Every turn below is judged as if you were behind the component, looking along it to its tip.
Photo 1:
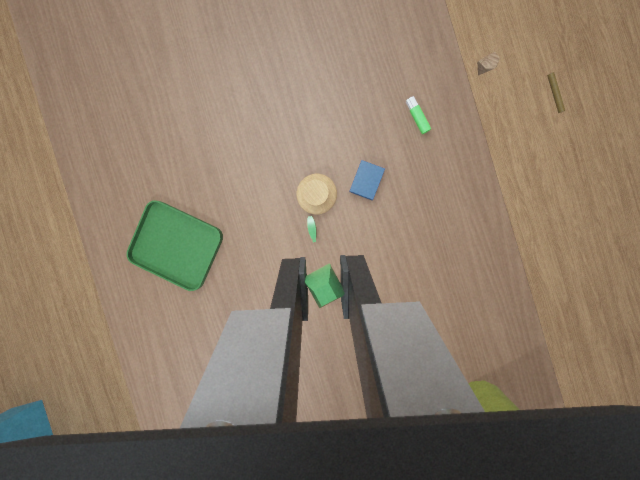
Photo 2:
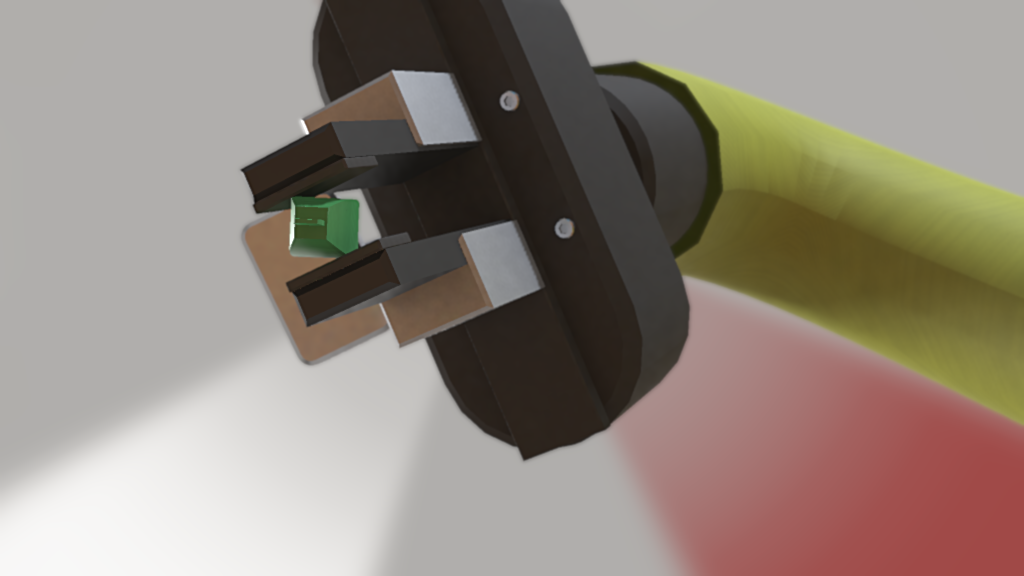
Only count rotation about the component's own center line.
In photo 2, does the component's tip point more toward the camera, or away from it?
Toward
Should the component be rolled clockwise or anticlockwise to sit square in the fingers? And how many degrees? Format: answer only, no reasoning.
26 degrees clockwise
